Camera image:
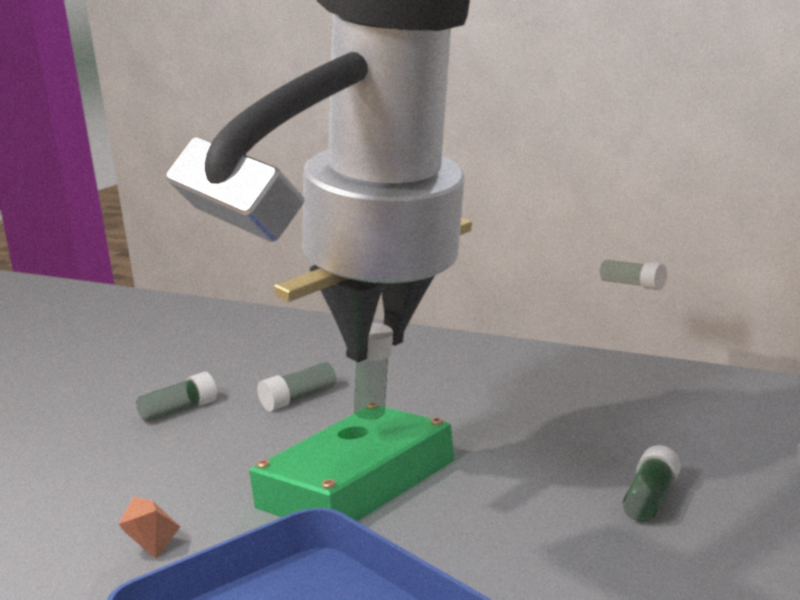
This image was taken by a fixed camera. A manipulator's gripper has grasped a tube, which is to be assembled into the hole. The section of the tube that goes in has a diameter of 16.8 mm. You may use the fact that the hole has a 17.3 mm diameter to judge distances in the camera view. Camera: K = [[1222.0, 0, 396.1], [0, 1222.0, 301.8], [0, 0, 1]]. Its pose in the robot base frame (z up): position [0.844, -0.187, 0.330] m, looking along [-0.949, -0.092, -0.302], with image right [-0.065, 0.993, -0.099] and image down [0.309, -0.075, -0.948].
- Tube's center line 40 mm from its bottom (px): x=372, y=346
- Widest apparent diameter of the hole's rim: 31 px
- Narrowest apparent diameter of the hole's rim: 12 px

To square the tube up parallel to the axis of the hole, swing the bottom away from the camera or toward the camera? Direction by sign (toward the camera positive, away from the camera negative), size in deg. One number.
8.1
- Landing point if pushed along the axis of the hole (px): x=372, y=438

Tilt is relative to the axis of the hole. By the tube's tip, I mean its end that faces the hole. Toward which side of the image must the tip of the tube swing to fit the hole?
Right

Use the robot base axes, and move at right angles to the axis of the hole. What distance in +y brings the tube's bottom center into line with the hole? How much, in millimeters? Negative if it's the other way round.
-11.4
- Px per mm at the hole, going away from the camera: 0.7

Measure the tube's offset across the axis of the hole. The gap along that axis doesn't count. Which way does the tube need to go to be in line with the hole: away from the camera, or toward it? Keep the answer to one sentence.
It needs to go away from the camera.

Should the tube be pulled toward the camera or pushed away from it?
pushed
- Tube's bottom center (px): x=369, y=412
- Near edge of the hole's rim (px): x=353, y=439
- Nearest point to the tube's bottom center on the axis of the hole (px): x=349, y=407
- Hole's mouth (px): x=352, y=432
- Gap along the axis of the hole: 15.0 mm
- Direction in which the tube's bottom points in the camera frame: [-0.05, 0.90, 0.42]
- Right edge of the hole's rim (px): x=368, y=430

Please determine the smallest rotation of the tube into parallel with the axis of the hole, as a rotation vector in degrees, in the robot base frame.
[9, -7, 0]
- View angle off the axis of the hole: 66.6°

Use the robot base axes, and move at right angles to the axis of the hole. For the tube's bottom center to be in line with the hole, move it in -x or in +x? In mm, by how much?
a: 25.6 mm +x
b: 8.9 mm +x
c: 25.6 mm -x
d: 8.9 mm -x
d
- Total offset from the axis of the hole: 14.5 mm
